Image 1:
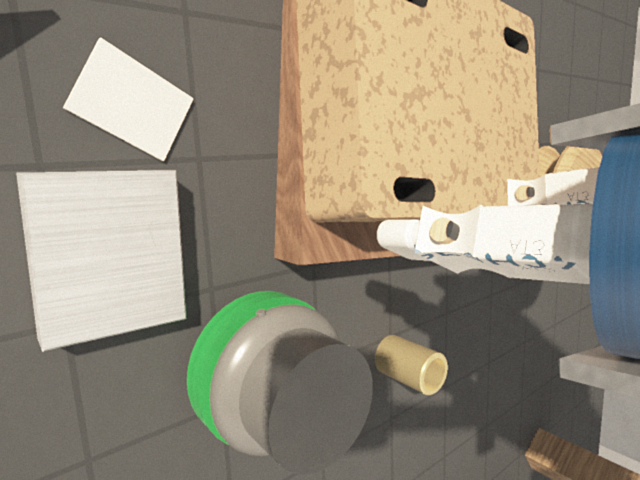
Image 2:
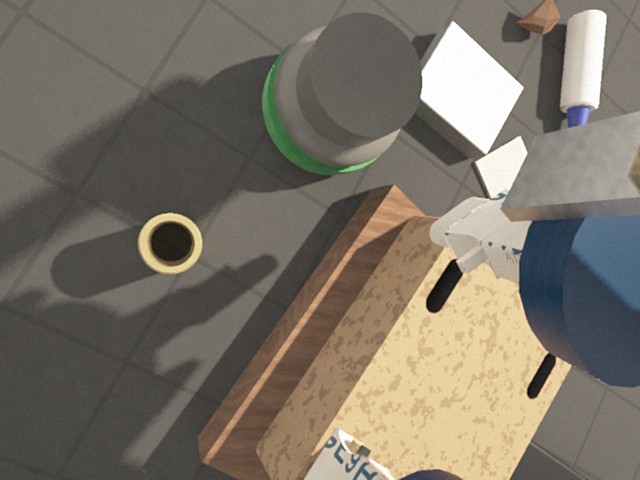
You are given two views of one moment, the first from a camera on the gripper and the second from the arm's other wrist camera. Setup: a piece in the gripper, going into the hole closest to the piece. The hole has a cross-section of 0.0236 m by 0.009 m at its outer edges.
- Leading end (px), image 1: x=397, y=240
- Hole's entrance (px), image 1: x=415, y=189
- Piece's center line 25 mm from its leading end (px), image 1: x=471, y=242
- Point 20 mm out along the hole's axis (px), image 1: x=463, y=183
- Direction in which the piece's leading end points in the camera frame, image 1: [-0.71, -0.03, 0.70]
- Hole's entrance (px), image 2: x=445, y=285
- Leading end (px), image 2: x=454, y=220
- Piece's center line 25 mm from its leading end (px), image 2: x=504, y=231
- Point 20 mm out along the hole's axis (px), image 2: x=485, y=297
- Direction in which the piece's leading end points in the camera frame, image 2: [-0.31, -0.17, 0.94]
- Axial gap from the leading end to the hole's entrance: 6.6 mm
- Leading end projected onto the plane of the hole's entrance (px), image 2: x=442, y=219
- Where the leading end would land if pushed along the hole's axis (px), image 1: x=382, y=240
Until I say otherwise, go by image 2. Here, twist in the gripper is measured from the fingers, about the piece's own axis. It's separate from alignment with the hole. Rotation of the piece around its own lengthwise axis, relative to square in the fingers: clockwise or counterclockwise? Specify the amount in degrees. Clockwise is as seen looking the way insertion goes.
17.9° clockwise
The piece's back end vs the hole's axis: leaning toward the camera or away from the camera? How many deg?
6.1° toward
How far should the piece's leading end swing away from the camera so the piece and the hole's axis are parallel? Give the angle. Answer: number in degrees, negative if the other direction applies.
-6.1
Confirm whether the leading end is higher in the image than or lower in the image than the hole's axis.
Higher
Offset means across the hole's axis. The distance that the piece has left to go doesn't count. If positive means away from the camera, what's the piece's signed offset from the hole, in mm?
-7.4 mm
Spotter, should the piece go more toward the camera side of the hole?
No
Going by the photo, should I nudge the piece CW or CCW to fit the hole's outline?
Nudge it 18.1° CCW.
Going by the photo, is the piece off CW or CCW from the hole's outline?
It's off 18.1° CW.
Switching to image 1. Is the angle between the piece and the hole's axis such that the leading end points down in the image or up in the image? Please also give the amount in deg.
3.4° up
